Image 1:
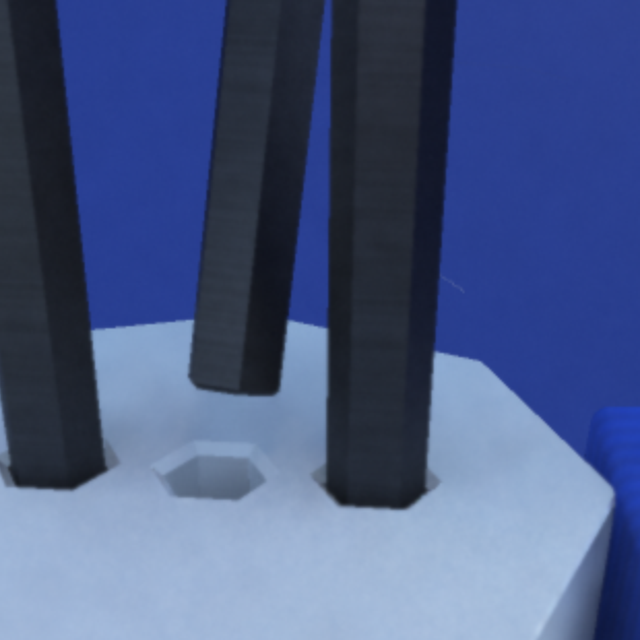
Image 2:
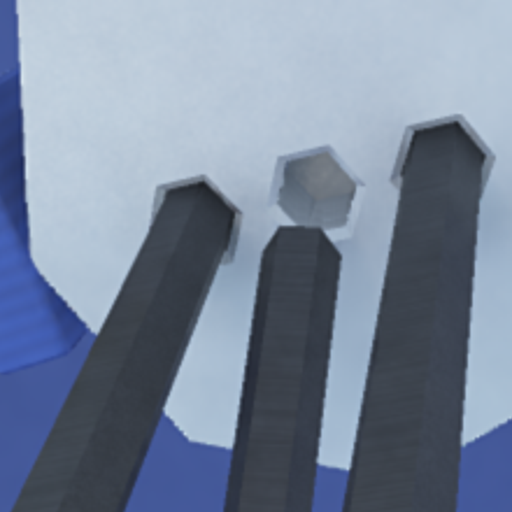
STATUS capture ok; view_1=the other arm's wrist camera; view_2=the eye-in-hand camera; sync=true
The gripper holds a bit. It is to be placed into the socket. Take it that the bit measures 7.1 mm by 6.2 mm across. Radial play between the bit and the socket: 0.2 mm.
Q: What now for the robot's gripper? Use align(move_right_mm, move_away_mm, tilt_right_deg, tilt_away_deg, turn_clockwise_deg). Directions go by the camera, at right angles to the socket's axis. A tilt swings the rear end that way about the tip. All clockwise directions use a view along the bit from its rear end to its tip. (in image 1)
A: align(-1.5, -1.9, -8, -19, -15)
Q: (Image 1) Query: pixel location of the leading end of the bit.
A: (232, 390)
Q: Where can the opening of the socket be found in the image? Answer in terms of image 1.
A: (214, 469)
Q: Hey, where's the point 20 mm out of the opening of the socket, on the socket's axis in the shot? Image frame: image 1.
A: (201, 190)
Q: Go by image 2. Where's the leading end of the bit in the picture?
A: (302, 250)
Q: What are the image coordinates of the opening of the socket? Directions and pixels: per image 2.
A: (315, 197)
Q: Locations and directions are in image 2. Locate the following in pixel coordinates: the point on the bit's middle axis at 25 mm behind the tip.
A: (270, 488)
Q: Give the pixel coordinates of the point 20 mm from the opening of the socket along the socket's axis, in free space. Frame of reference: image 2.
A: (284, 303)
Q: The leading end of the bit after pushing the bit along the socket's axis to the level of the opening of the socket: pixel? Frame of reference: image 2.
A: (309, 224)
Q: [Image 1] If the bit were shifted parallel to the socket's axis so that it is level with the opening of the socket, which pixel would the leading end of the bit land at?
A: (235, 455)
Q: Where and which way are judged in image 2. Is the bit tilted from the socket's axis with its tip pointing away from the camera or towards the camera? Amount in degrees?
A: towards, 19.9°
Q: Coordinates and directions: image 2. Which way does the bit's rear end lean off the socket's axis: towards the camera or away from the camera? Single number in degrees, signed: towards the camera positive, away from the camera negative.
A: -19.9
